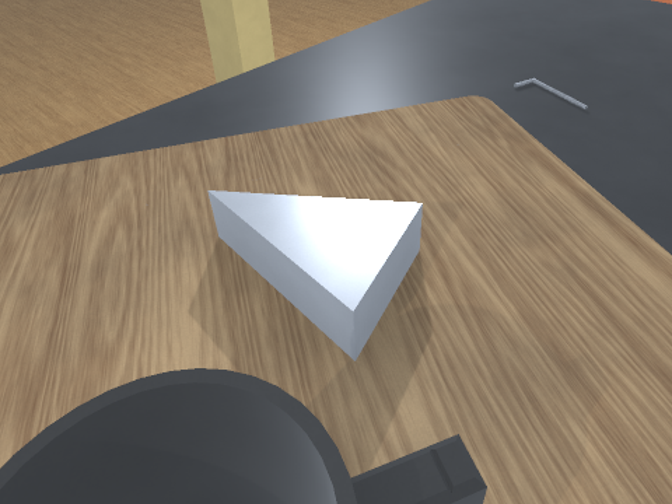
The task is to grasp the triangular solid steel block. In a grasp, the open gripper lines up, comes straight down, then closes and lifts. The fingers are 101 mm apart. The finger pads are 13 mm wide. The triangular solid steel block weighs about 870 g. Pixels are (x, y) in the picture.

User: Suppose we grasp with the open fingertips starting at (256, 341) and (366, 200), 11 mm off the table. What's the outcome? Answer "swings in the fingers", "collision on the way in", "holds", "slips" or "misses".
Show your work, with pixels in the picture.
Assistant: Way in: clear.
The fingers overlap it by 20 mm from their tips.
Width at the pads: 50 mm
Once gripped, the pads press on it about 20° from head-on.
Weight: about 870 g
Center of mass: (326, 253), 3 mm horizontally from the middle of where it's gripped
The pads can hold that.
Answer: holds
